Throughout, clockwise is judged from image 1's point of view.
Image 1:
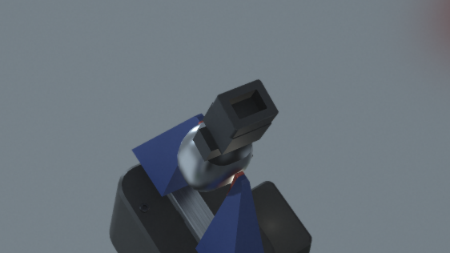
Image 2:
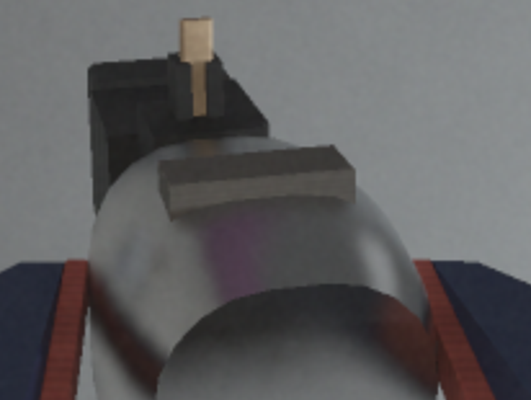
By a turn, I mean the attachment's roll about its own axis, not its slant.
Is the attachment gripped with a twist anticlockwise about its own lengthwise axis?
no
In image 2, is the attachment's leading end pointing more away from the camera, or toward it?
away
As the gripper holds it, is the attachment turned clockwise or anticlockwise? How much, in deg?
clockwise, 1.5 deg
